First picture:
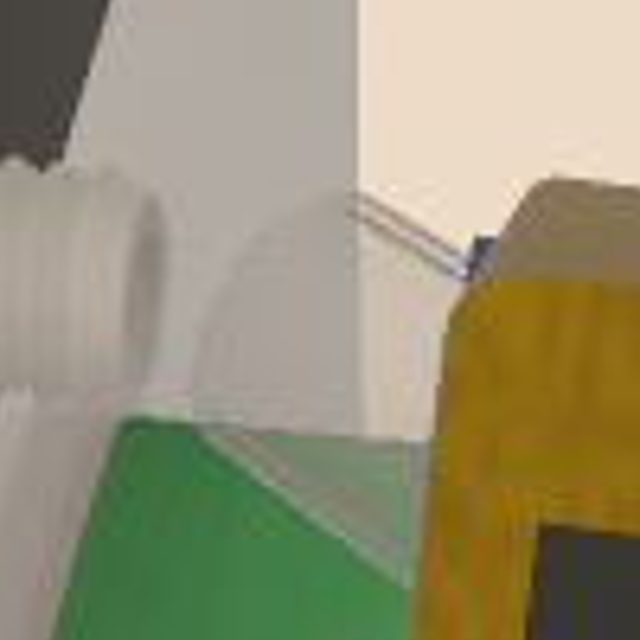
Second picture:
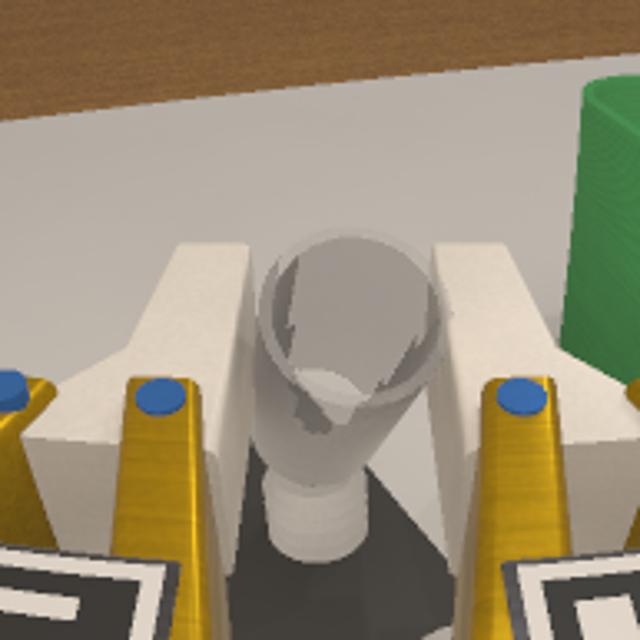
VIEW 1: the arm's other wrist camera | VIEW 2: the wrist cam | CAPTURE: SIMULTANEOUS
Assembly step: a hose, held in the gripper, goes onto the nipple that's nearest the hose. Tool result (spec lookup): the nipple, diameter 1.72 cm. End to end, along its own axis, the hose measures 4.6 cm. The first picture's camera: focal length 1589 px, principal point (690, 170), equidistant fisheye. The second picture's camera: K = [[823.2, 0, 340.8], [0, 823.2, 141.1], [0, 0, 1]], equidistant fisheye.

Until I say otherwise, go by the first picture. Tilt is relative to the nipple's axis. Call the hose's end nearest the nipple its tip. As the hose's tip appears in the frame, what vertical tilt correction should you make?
Tip tilted down

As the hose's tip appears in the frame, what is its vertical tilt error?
Tip tilted up

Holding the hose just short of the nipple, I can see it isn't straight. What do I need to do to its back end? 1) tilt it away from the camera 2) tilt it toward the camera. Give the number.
1

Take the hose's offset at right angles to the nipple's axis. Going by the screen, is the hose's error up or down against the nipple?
The error is down on the screen.

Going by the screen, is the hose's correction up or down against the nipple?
The correction is up on the screen.
